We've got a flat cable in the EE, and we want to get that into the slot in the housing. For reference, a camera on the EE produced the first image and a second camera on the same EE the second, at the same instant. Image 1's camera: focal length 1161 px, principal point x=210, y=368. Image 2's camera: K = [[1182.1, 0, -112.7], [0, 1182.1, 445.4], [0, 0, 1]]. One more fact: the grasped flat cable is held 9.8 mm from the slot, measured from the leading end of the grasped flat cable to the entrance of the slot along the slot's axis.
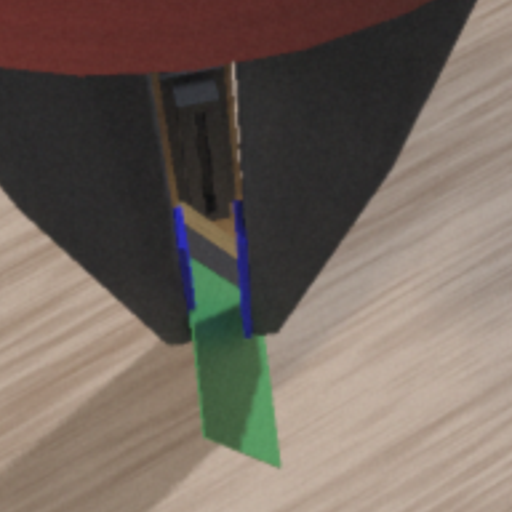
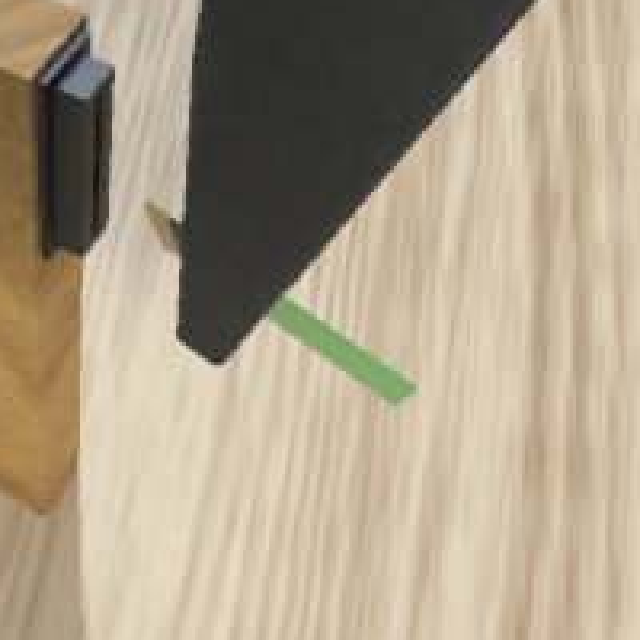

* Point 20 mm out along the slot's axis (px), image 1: x=227, y=256
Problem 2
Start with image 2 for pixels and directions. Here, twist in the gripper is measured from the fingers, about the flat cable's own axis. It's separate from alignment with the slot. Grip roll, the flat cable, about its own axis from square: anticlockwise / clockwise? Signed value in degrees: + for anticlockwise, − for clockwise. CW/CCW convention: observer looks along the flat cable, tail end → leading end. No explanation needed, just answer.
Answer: 27
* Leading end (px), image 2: x=155, y=224
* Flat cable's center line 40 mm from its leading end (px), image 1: x=243, y=442
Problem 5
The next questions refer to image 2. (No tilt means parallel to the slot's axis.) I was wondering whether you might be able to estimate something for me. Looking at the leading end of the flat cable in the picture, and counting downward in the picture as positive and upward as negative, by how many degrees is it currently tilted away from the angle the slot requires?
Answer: -10°
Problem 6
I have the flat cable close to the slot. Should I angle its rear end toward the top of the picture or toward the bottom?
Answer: Top
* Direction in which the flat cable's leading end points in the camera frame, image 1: [-0.10, -0.93, 0.35]
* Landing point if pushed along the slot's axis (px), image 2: x=96, y=198
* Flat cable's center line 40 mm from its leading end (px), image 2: x=392, y=389
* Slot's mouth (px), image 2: x=97, y=169
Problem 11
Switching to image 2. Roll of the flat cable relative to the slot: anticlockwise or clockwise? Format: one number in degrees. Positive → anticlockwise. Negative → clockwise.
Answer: 27
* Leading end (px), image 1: x=218, y=229
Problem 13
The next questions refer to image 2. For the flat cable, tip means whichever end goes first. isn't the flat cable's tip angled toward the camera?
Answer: yes
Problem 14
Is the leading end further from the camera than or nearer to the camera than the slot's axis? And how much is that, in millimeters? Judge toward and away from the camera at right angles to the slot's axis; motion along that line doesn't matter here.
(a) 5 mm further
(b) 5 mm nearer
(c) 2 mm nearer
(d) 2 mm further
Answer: a
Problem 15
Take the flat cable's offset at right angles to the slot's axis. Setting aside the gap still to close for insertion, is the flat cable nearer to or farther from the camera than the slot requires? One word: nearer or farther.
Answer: farther
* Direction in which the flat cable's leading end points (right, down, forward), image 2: [-0.74, -0.61, 0.27]
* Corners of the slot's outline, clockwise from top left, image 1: x=194, y=115, x=204, y=113, x=216, y=211, x=206, y=213
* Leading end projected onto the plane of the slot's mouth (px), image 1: x=208, y=187
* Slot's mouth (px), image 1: x=205, y=166
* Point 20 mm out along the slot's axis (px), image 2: x=223, y=225
